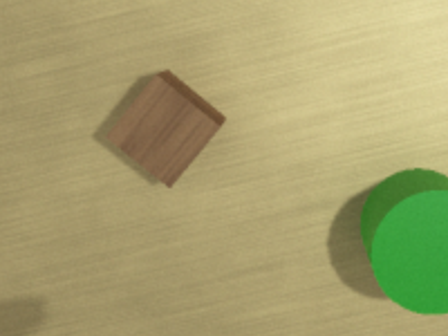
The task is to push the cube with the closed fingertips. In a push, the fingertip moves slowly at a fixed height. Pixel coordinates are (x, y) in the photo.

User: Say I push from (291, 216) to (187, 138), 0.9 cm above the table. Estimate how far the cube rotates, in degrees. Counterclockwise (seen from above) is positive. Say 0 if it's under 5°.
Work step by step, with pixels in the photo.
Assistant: In the photo, it goes mostly left.
The center of mass is at (168, 127).
The push's line passes through the center of mass.
Pushing left, through the center of mass, slides it with almost no turn.
Answer: 0
